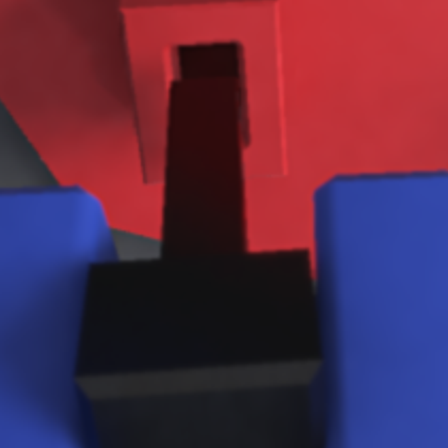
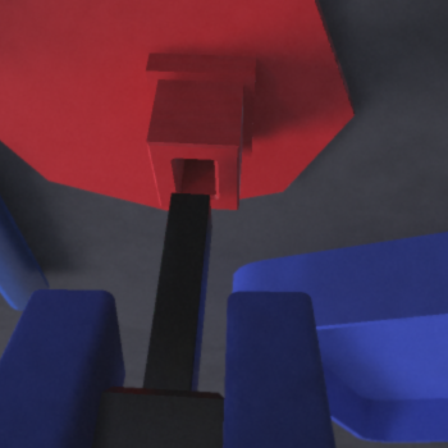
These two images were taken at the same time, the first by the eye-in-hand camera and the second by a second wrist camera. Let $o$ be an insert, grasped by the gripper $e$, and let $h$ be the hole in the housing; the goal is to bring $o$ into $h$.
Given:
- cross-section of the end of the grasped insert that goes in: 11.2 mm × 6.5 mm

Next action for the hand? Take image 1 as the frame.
It's lined up and straight, so slide it straight in.
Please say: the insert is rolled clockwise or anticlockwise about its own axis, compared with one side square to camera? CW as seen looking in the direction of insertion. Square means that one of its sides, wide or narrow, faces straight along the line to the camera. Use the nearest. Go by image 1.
anticlockwise
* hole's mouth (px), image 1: [207, 98]
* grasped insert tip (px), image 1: [207, 129]
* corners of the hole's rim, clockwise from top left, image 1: [168, 48], [237, 44], [244, 145], [180, 149]
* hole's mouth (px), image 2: [196, 180]
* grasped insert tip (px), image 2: [192, 211]
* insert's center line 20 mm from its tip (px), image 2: [179, 325]
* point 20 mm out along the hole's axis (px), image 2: [183, 285]
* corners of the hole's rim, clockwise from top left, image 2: [174, 160], [214, 162], [215, 198], [179, 196]
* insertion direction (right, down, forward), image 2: [0.06, -0.82, 0.57]
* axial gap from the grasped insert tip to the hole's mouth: 6.5 mm
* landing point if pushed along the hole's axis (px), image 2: [196, 180]
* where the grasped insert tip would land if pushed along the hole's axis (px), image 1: [207, 98]
